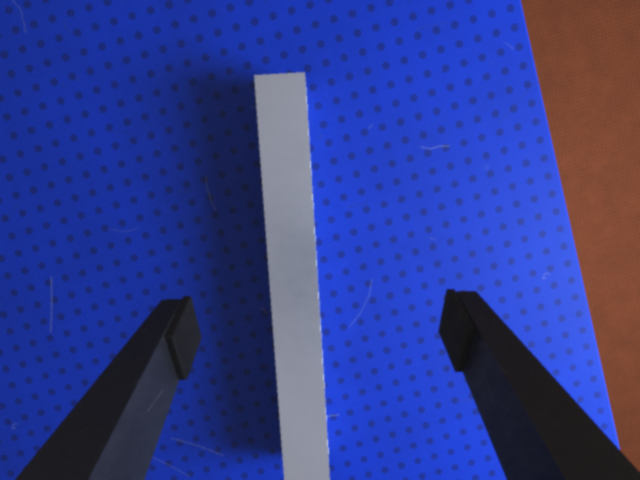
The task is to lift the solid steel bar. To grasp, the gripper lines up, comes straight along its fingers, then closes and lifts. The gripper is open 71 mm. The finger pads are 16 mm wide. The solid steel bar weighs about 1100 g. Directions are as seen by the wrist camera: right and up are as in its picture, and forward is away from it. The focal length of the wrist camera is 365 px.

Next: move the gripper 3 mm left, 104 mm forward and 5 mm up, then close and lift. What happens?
It's held firmly, and lifts cleanly.
